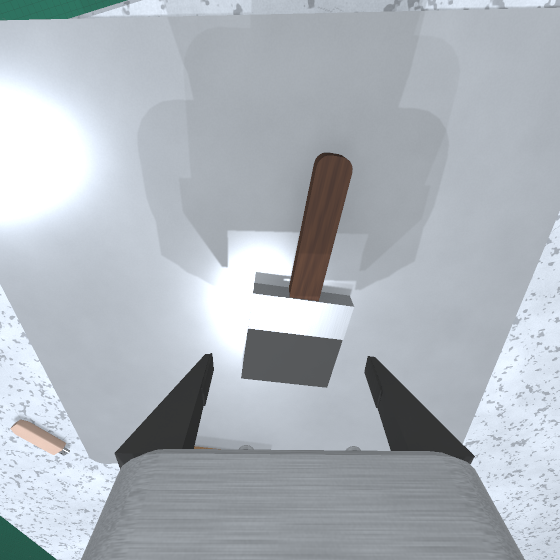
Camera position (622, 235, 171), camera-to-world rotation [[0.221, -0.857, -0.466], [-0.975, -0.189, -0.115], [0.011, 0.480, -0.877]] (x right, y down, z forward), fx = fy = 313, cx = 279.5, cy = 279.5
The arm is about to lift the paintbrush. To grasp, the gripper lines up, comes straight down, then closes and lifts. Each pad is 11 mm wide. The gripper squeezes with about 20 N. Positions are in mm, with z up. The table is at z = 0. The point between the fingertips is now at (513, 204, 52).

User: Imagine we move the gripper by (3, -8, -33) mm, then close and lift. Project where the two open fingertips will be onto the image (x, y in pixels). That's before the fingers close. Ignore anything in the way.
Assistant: (237, 320) and (366, 323)

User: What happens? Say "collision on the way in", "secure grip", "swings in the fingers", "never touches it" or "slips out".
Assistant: never touches it
